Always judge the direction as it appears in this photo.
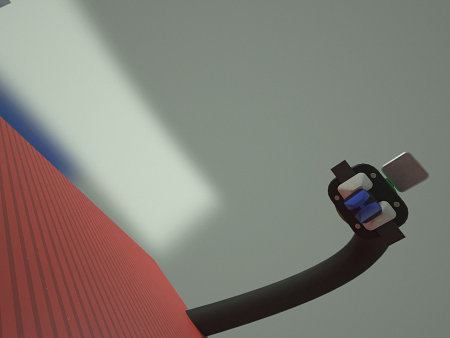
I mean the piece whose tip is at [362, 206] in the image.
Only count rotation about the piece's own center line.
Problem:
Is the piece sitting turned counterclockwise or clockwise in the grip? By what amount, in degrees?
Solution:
4 deg counterclockwise
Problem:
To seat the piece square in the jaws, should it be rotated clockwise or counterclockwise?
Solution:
clockwise
